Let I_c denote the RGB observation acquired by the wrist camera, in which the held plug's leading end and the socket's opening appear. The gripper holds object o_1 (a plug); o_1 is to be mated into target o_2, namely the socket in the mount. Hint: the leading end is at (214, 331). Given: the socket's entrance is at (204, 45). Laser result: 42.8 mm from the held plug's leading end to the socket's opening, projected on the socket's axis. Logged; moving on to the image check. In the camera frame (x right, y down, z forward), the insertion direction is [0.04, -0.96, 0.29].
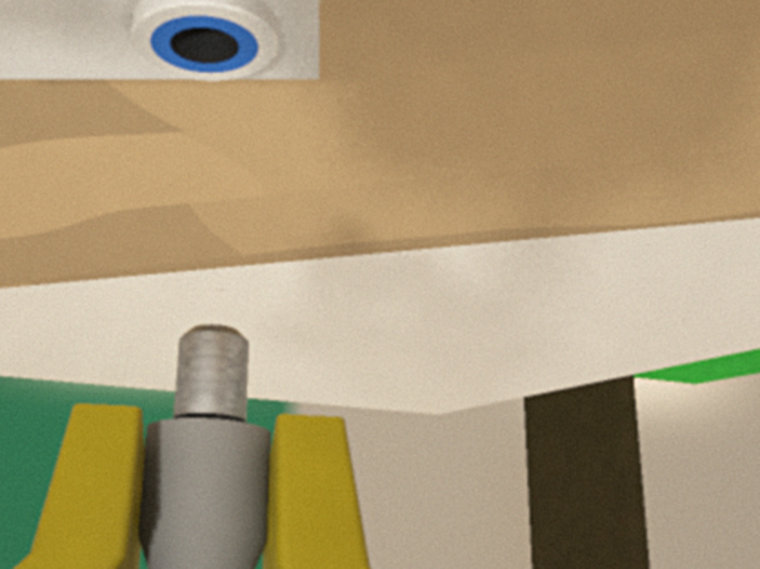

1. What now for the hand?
Swing the plug's back end 5° away from the viewer, pivoting on its leading end. Move the plug 4 mm to the left and 4 mm toward the viewer. Then slide it straight in.

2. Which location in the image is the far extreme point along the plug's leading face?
(214, 338)

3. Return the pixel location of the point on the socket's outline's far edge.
(203, 63)

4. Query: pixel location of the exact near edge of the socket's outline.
(205, 26)

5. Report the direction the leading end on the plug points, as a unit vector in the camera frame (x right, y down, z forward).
[0.04, -0.93, 0.37]

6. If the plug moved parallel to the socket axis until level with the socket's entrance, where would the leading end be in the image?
(229, 60)

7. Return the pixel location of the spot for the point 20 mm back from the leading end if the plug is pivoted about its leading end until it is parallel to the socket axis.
(206, 477)
